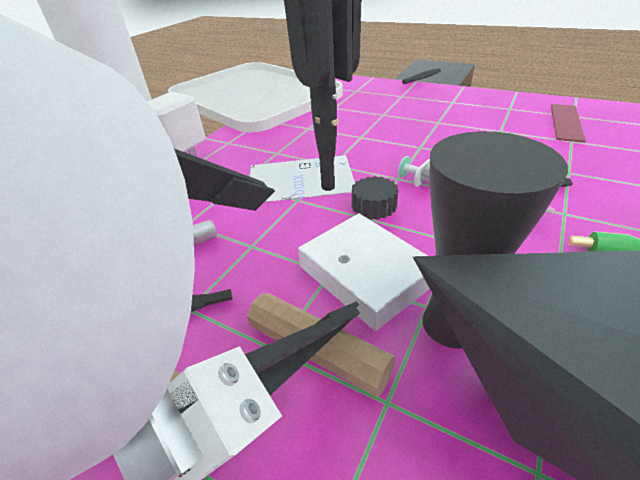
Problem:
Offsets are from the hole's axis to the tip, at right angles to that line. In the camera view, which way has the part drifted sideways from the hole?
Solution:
To the left
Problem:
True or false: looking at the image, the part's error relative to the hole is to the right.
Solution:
False
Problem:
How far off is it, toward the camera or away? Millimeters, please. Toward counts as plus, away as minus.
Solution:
+4.8 mm
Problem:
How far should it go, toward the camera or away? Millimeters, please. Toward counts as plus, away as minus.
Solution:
-4.8 mm
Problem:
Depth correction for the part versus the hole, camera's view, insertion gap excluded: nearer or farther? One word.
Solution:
farther
